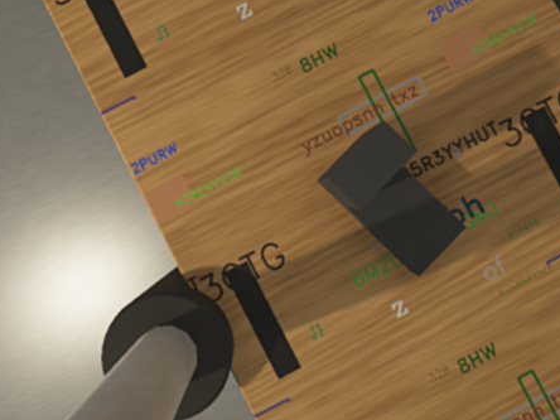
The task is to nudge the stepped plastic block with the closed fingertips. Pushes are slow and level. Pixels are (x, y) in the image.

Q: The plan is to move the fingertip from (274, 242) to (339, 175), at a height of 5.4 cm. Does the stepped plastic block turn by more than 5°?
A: Yes
